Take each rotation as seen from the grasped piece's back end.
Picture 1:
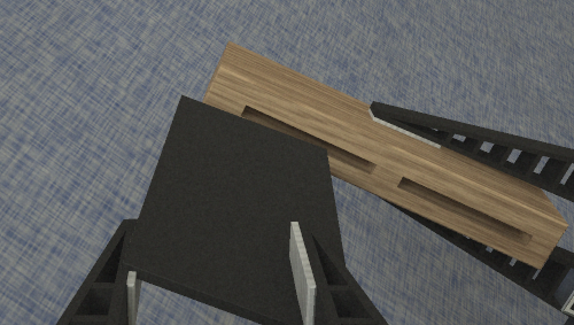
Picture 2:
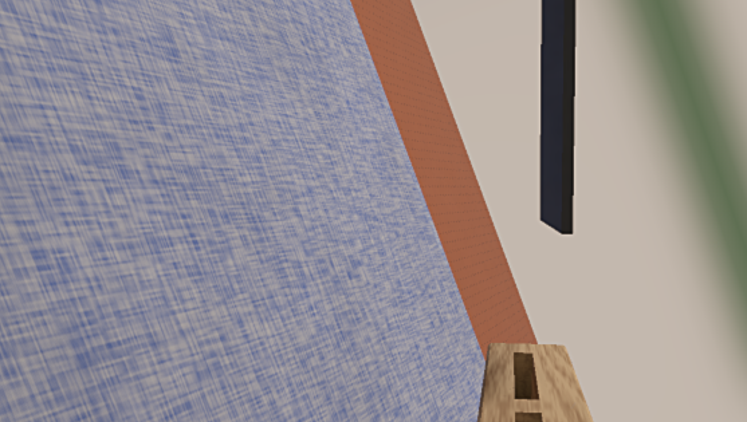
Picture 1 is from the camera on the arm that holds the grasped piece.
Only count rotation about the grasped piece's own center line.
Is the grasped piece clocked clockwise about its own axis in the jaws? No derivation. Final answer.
Yes

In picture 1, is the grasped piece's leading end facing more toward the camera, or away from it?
Away
